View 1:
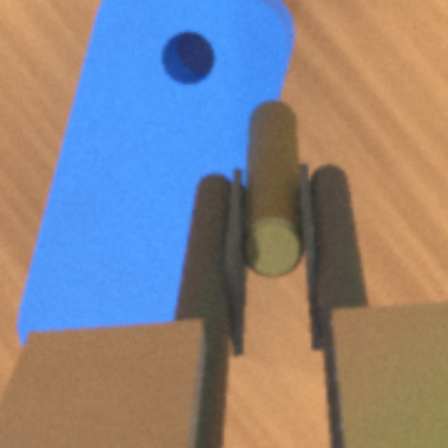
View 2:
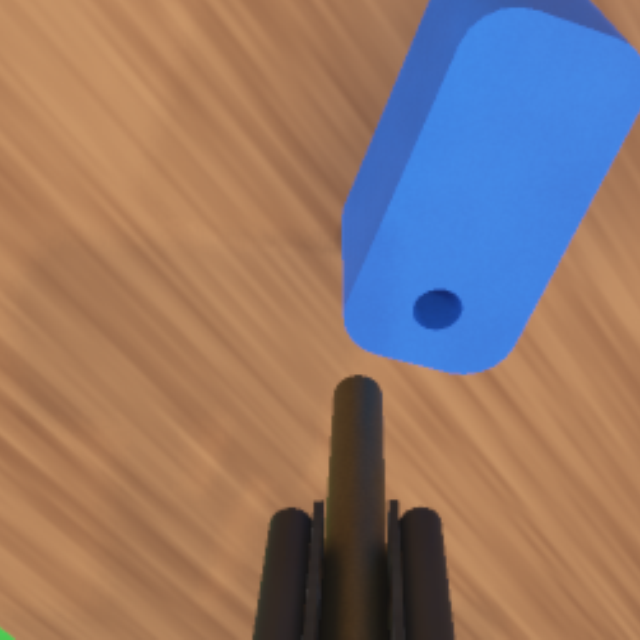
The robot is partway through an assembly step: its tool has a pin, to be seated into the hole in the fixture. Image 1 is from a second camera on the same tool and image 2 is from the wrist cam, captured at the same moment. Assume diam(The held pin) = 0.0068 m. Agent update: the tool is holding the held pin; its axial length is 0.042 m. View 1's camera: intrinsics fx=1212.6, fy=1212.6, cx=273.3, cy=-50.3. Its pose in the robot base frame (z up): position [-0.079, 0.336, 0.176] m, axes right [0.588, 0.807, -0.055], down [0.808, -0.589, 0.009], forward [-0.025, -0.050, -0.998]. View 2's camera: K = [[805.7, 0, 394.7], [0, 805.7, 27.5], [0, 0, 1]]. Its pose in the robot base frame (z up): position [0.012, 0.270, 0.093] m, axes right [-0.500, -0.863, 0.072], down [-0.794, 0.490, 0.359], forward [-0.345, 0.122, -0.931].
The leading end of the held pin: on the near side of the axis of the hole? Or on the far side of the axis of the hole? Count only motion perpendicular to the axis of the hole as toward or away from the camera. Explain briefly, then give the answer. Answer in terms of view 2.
Leading end at x=357, y=394, hole at x=437, y=309
Gap along the axis ≈ 25.4 mm
Pushed straight in, it lands at x=353, y=275
Its miss has a component of 43.7 px to the near side
Scale that way ≈ 4.78 px/mm
Offset = 43.7 / 4.78 = 9.1 mm
So: Near side
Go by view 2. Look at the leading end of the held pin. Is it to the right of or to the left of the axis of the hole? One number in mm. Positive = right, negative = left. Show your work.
Leading end at x=357, y=394, hole at x=437, y=309
Gap along the axis ≈ 25.4 mm
Pushed straight in, it lands at x=353, y=275
Its miss has a component of 79.8 px left
Scale that way ≈ 5.89 px/mm
Offset = 79.8 / 5.89 = 13.5 mm
So: -13.5
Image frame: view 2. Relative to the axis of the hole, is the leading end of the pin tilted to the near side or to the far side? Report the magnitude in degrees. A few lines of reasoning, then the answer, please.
Leading end at x=357, y=394
30 mm back along its center line: x=354, y=583
If it were straight, that would be at x=366, y=621
The difference has a component of 34.6 px to the near side
At about 6.59 px/mm, that's 34.6 / 6.59 = 5.3 mm
Its back end leans asin(5.3 / 30) = 10° that way, so its leading end points to the far side
So: 10 deg to the far side
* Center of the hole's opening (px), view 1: x=188, y=58
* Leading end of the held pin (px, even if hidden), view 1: x=272, y=122
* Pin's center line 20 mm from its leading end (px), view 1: x=272, y=173
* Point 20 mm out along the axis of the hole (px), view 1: x=170, y=71
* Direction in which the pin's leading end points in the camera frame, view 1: [0.00, -0.18, 0.98]
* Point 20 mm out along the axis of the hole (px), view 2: x=453, y=401
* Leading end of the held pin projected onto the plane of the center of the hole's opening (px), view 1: x=281, y=98
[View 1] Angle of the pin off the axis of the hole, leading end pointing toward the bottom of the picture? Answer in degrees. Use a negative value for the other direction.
-10
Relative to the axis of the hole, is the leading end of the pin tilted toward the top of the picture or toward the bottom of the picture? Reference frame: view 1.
Up
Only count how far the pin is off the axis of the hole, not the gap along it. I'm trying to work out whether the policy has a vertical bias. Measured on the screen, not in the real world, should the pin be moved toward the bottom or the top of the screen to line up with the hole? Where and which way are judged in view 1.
Top
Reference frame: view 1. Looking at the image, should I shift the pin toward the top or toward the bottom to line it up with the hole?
Shift it toward the top of the image.
